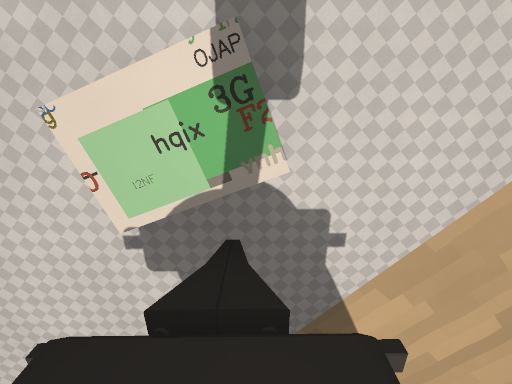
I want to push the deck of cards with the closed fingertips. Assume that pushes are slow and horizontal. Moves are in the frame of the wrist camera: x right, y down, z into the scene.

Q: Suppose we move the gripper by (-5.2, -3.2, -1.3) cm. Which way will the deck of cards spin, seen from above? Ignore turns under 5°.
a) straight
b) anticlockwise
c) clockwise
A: c

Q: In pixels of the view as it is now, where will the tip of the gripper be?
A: (133, 195)

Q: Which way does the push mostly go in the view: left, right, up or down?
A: left

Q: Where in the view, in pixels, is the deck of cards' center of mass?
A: (175, 138)

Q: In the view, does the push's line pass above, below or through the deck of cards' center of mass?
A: Below it

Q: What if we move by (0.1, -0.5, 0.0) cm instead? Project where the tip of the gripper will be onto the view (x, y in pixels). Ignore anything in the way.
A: (236, 243)

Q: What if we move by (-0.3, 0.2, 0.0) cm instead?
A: (228, 253)
